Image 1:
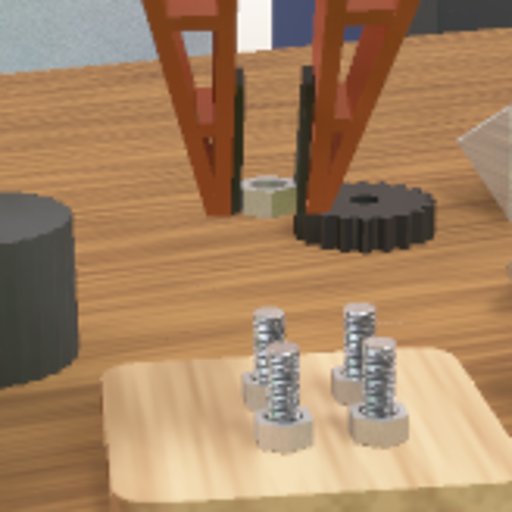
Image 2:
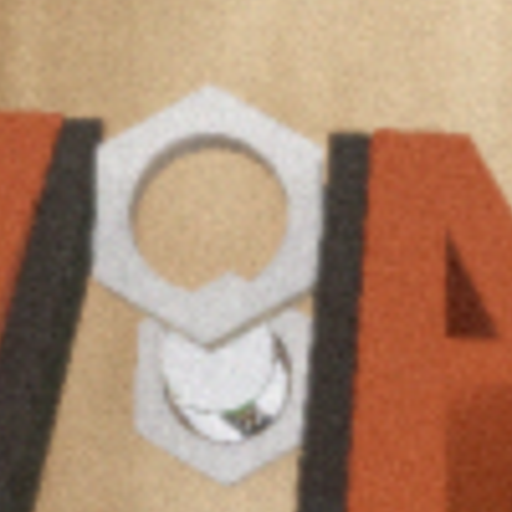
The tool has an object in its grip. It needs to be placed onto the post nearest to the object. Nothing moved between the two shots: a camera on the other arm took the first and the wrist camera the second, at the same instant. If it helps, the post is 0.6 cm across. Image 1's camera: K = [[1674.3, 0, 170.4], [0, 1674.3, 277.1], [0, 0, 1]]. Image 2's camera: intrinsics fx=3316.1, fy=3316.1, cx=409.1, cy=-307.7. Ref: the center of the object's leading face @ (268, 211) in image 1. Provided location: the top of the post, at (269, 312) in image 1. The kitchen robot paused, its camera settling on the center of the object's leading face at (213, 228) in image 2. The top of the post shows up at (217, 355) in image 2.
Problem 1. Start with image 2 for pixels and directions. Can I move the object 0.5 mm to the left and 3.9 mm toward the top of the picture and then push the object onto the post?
No. That move goes the wrong way. Shift the object 0.5 mm to the left and 3.9 mm toward the bottom of the picture. Then slide it straight on.
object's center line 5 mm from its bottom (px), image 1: (267, 184)
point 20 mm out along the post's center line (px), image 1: (267, 206)
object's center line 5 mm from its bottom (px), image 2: (208, 213)
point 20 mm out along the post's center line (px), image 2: (198, 312)
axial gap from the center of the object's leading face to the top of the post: 18.0 mm
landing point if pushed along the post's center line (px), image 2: (229, 275)
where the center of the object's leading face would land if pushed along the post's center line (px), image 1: (269, 305)
